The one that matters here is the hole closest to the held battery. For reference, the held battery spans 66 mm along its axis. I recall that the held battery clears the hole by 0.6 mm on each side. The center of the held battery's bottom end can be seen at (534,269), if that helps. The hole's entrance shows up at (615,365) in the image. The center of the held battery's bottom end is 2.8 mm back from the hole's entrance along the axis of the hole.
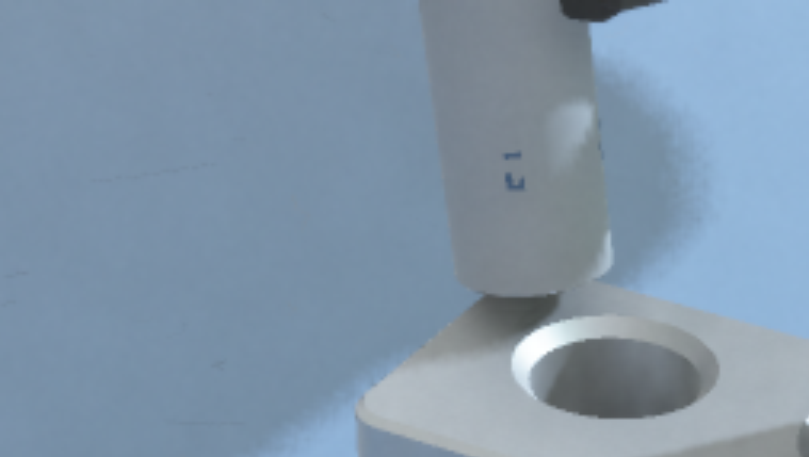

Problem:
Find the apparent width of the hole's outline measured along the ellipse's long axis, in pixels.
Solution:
174 px
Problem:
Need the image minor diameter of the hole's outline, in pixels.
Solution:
86 px
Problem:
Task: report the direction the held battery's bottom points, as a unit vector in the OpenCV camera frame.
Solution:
[0.06, 0.84, 0.53]
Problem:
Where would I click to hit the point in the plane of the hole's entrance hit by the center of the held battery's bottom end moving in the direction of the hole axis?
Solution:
(534,291)
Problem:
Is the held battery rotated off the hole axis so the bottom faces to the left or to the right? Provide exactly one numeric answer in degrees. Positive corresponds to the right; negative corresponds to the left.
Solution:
7
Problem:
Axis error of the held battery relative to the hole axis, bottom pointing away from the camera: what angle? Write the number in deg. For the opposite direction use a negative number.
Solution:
-7
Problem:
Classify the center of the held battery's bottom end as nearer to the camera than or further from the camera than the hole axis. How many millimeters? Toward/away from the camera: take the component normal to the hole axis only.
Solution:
further, 16.8 mm
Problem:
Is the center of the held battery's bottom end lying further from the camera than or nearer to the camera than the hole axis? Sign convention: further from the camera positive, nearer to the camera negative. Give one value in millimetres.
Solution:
16.8
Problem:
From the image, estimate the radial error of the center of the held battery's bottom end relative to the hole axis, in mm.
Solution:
19.2 mm
